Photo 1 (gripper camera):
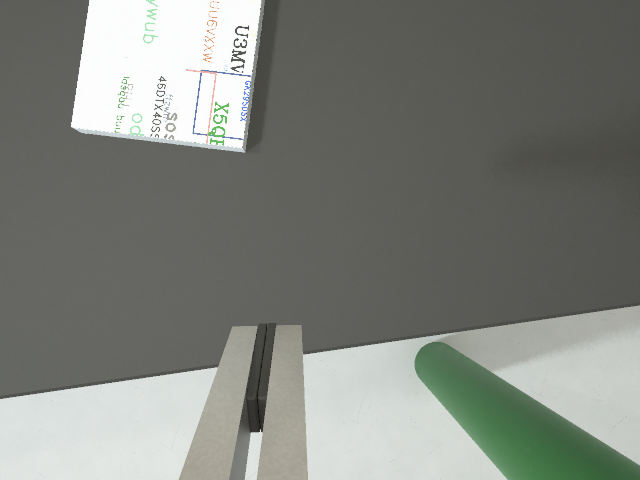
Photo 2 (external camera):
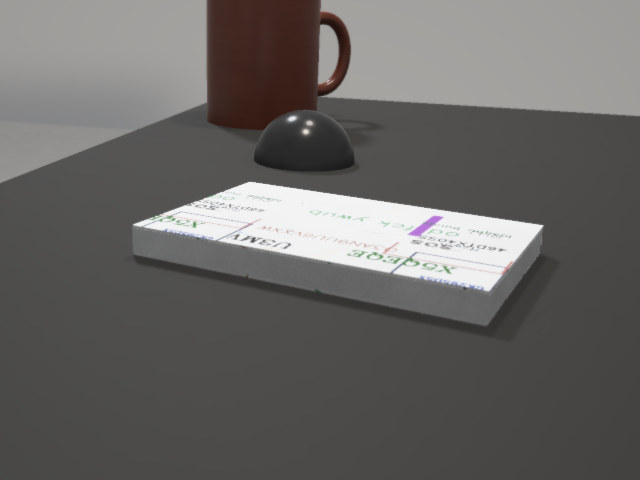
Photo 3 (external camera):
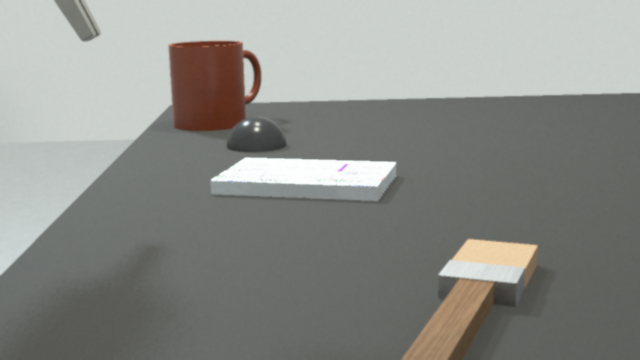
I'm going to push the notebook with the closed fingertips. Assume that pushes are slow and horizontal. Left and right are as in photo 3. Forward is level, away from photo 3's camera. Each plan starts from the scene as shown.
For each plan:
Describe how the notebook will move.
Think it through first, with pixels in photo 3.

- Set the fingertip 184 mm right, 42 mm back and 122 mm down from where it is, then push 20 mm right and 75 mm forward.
Center of mass: [306, 177]
Path: [342, 204] to [365, 180]
Looking along the push, its line passes 49 mm right of the center of mass.
Pushing on the right turns it counterclockwise.
Answer: It slides, and turns counterclockwise by about 30° (seen from above).

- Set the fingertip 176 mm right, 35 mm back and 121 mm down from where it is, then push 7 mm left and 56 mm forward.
Center of mass: [306, 177]
Path: [330, 200] to [321, 183]
Looking along the push, its line passes 10 mm right of the center of mass.
Pushing on the right turns it counterclockwise.
Answer: It slides, and turns counterclockwise by about 10° (seen from above).

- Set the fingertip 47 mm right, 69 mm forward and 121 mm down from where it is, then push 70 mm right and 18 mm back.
Center of mass: [306, 177]
Path: [179, 174] to [259, 176]
Looking along the push, its line passes 1 mm left of the center of mass.
That leaves almost no lever to turn it.
Answer: It slides along with almost no turn.

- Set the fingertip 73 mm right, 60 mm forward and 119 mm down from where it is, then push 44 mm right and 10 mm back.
Center of mass: [306, 177]
Path: [208, 173] to [259, 174]
The line of the push goes through the center of mass.
That leaves almost no lever to turn it.
Answer: It slides along with almost no turn.
